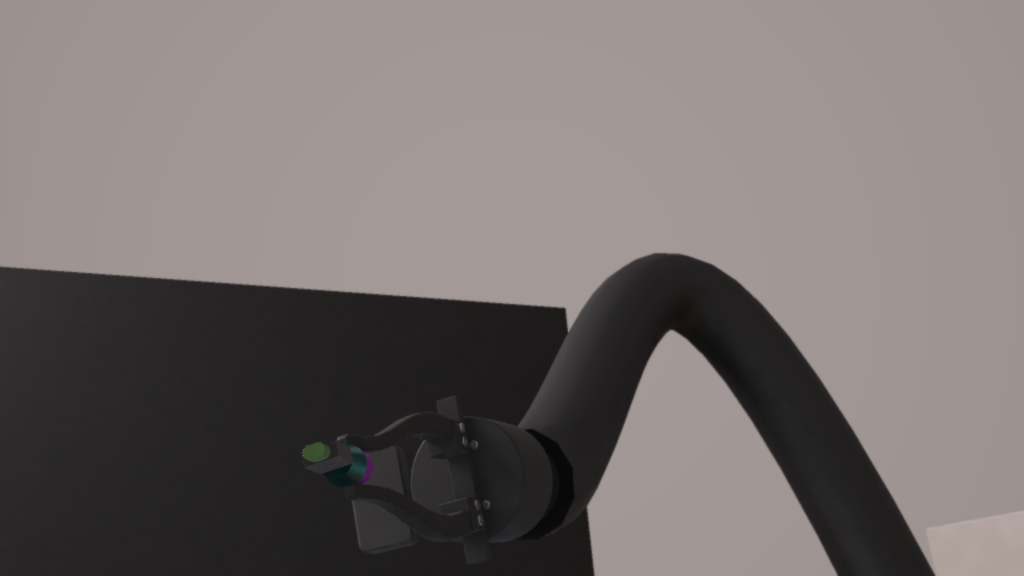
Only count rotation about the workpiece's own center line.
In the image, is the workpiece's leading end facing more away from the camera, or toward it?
toward
